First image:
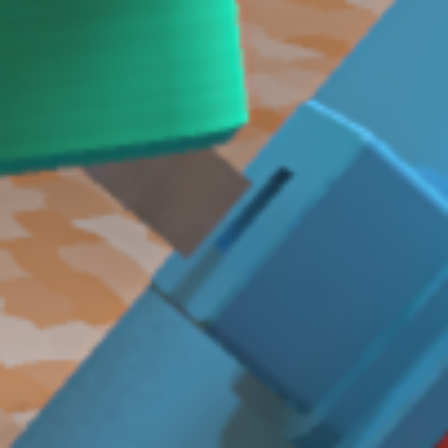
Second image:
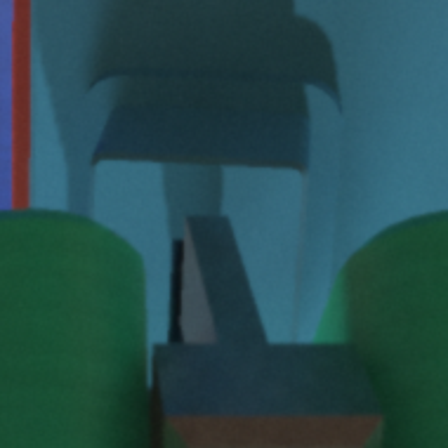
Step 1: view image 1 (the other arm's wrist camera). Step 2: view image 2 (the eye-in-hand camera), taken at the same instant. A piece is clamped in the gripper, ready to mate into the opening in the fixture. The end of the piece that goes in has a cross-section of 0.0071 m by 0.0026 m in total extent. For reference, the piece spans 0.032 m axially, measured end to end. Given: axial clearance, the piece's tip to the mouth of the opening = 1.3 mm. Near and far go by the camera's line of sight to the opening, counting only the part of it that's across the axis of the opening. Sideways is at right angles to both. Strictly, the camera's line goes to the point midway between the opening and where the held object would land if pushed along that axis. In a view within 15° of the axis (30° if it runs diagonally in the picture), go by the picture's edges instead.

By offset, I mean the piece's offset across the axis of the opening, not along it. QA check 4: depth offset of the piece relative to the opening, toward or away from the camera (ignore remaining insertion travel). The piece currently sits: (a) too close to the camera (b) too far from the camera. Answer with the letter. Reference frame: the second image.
a
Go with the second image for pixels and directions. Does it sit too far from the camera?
No.
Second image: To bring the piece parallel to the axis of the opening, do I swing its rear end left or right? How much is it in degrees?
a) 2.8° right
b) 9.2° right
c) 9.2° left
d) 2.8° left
c
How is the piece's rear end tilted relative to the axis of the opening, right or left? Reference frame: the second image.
Right
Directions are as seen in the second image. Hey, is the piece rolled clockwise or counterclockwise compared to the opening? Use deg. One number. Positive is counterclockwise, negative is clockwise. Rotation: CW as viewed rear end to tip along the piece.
0.0
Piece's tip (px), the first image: [217, 219]
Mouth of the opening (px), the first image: [253, 209]
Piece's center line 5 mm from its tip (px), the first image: [164, 174]
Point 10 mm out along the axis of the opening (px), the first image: [153, 122]
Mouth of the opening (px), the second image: [192, 295]
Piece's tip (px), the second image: [204, 270]
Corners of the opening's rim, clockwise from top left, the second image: [171, 238], [218, 241], [212, 350], [167, 347]
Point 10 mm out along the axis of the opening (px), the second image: [180, 358]
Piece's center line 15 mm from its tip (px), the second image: [230, 370]
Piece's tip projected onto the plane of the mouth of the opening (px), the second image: [205, 262]
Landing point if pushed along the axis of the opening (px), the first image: [229, 230]
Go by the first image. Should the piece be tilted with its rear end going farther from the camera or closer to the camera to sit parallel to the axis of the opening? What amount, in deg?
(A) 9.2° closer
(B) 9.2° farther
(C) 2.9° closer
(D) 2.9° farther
A
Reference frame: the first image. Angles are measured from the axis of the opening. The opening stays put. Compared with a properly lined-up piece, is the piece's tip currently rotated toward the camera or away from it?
The tip is rotated 9.2° toward the camera.
